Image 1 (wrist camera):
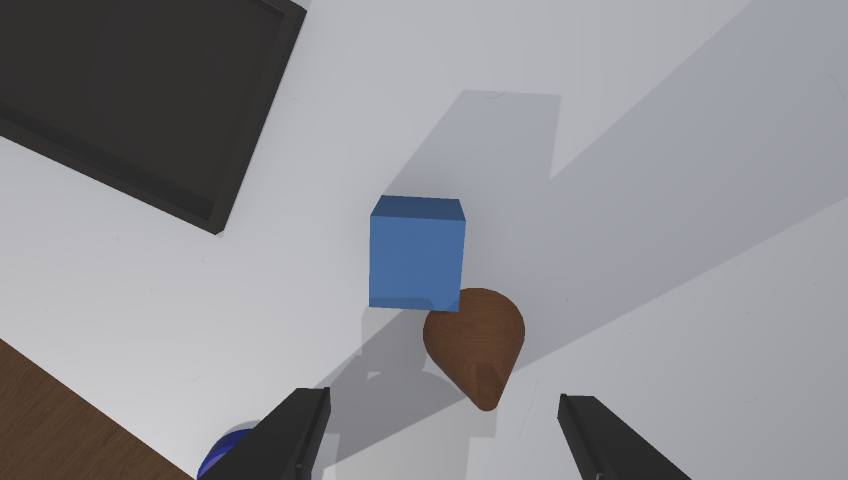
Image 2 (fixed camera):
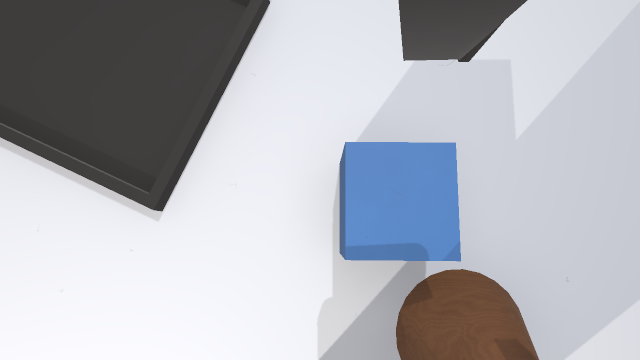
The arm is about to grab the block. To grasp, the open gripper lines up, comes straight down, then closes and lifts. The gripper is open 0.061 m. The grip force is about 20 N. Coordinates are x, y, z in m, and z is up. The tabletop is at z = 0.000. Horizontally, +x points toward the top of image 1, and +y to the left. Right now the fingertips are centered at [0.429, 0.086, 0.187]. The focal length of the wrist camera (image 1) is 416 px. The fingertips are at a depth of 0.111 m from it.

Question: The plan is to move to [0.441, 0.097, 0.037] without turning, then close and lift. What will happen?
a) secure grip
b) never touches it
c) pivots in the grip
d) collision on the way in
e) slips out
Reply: a

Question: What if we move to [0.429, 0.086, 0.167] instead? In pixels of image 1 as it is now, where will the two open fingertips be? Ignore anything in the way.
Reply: [345, 356] and [539, 361]

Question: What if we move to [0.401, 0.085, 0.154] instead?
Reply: [359, 405] and [527, 409]

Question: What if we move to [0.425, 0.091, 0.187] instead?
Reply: [314, 412] and [539, 418]

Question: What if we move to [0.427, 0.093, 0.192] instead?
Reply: [298, 417] and [533, 424]

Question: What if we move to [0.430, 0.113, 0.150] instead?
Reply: [277, 326] and [450, 330]

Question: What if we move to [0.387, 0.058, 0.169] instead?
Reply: [432, 468] and [612, 474]
